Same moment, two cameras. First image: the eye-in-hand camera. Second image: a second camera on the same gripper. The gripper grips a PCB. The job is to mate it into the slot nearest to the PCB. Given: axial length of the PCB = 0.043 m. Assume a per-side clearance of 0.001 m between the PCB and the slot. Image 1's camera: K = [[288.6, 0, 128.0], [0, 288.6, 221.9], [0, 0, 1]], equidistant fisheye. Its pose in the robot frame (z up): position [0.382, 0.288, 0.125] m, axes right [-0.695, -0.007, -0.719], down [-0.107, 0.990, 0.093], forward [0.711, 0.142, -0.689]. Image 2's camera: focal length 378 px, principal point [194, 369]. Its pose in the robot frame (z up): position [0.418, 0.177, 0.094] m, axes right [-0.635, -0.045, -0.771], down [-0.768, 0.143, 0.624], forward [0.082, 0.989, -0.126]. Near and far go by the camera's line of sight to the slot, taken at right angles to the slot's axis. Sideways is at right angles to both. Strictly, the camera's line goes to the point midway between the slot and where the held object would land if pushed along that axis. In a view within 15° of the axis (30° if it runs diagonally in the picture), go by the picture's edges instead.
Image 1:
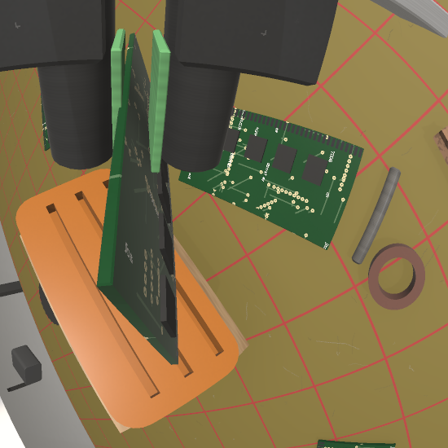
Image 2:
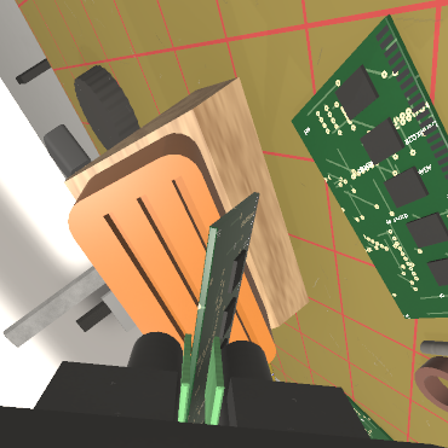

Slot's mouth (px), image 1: [157, 259]
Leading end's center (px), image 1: [169, 220]
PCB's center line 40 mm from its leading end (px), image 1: [129, 97]
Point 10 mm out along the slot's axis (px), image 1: [161, 247]
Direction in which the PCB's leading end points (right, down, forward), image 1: [0.29, 0.60, 0.75]
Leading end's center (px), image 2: [230, 323]
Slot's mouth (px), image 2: [225, 282]
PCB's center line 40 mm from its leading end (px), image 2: [191, 390]
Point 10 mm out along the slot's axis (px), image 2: [227, 296]
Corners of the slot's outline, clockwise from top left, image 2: [171, 180], [181, 175], [263, 353], [256, 355]
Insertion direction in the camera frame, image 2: [-0.01, -0.69, 0.73]
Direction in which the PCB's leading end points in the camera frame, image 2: [0.32, -0.52, 0.79]
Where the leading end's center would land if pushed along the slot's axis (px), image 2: [225, 280]
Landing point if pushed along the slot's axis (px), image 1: [157, 257]

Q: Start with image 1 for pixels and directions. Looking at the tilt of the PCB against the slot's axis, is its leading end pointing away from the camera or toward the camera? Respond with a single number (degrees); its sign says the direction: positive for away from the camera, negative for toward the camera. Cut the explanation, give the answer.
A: -1

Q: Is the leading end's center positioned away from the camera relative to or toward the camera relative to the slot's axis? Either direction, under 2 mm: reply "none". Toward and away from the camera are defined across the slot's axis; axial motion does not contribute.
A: none

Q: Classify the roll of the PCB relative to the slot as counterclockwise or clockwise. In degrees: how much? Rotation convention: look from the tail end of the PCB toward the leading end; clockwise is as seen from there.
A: Clockwise, 31°

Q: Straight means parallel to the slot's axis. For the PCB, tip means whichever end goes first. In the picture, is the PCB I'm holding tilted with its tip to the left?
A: No

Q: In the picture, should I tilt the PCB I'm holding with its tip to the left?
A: Yes
